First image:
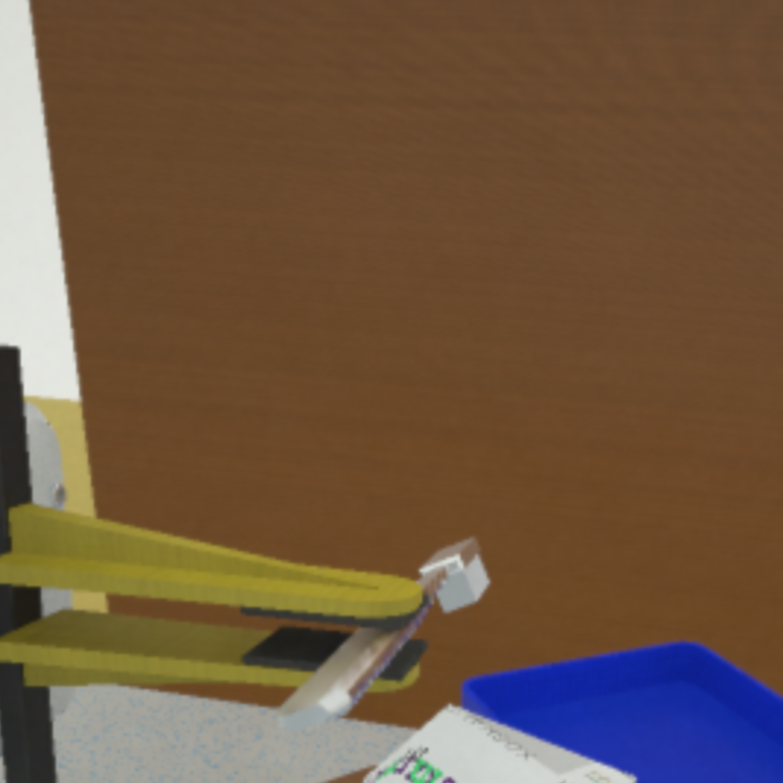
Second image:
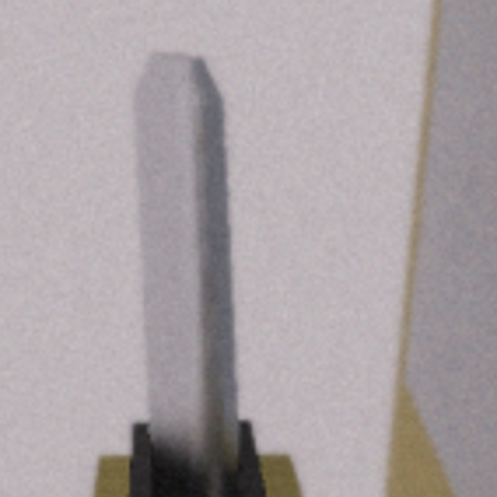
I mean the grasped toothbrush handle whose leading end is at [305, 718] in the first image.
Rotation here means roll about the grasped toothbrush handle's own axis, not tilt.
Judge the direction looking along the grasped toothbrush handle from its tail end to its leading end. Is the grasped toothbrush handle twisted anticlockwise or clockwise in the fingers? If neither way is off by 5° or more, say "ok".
clockwise
